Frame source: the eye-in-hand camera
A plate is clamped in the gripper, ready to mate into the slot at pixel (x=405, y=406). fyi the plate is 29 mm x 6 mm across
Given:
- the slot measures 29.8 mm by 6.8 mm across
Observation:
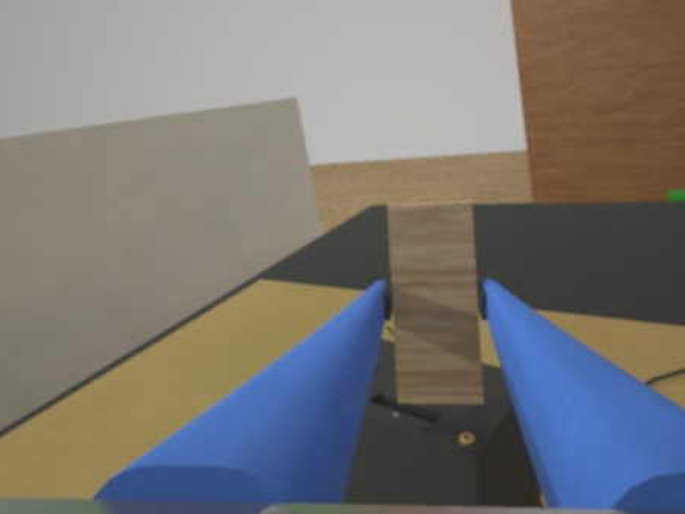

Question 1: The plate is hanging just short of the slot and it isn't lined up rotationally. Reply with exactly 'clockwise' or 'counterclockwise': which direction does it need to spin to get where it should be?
clockwise
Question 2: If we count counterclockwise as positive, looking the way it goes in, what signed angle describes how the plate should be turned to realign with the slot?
-27.4°
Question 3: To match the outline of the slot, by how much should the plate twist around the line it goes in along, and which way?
Clockwise, 27.4°.
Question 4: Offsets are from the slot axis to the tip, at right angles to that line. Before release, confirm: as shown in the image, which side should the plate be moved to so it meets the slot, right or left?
Left
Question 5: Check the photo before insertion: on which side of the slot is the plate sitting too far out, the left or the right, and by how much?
The right, 12.7 mm
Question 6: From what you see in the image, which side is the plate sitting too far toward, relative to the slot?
The right
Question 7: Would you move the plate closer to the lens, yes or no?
No
